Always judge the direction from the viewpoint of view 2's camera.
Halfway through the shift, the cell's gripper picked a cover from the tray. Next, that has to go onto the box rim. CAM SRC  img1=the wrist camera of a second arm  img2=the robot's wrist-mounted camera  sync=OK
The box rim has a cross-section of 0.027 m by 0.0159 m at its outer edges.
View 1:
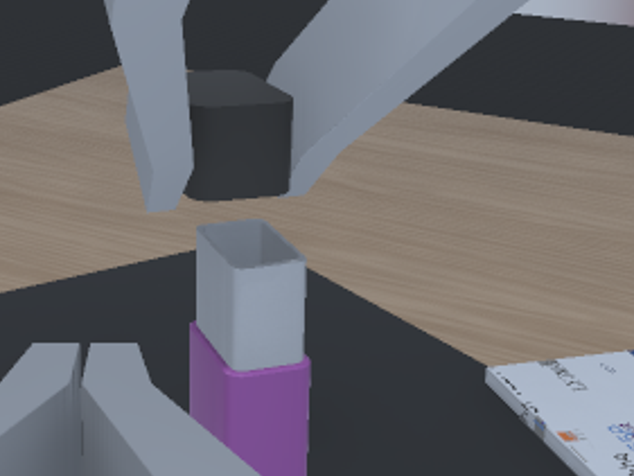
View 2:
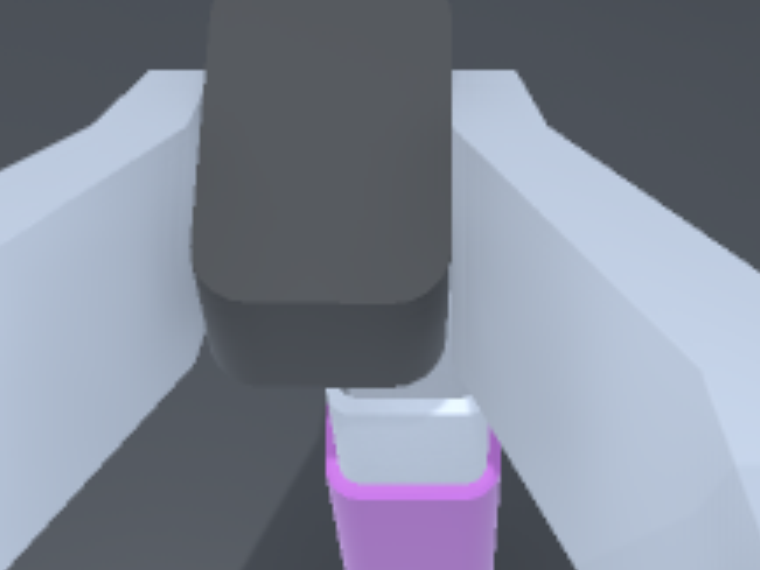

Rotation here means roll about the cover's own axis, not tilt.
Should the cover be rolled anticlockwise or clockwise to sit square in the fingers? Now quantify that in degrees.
0°
